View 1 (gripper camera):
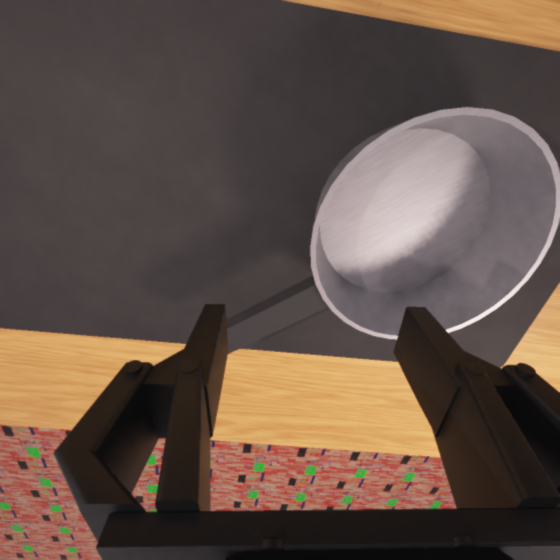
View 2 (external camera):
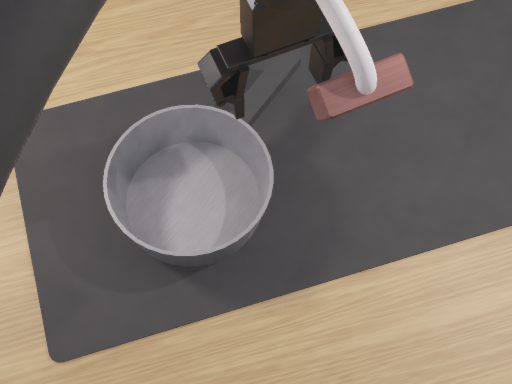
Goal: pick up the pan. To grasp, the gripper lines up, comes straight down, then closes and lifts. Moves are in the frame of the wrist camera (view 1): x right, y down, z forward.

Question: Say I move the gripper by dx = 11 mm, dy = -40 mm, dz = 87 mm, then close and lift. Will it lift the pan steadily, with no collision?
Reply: No
